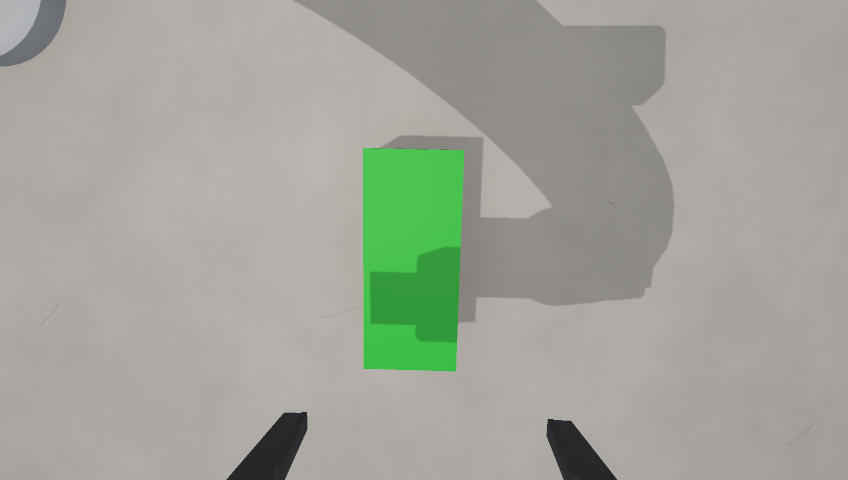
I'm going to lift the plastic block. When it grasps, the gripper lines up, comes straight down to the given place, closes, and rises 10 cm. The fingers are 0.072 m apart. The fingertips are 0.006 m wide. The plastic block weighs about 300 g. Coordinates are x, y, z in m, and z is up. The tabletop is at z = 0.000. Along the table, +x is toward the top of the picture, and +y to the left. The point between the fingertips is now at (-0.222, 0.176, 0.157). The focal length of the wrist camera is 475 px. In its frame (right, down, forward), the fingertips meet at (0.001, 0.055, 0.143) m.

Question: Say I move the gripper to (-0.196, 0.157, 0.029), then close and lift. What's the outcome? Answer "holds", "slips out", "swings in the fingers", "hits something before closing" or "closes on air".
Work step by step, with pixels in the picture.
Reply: Open fingertips: (398, 248) and (527, 251)
Their height above the table: 0.029 m
Way in: a finger hits the plastic block at (389, 269).
Answer: hits something before closing

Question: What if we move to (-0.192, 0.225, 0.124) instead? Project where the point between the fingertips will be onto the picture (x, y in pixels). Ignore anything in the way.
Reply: (291, 294)
